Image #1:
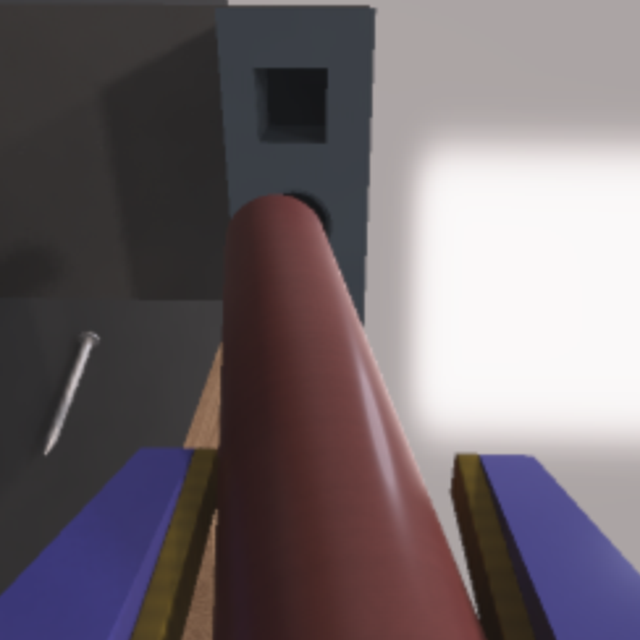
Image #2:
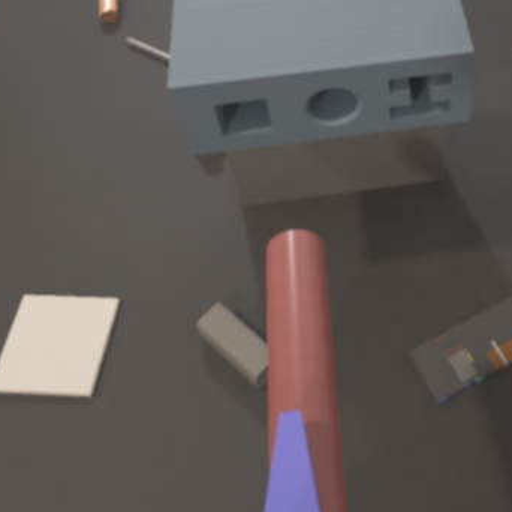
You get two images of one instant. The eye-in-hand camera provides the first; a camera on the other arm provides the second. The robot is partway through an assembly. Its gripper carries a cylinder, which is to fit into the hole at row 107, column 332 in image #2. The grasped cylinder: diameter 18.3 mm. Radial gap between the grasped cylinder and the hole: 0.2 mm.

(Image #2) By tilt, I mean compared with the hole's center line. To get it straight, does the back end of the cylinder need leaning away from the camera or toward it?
Away from the camera
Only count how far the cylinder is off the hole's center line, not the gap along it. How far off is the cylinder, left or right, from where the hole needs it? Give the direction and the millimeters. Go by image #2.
16 mm left
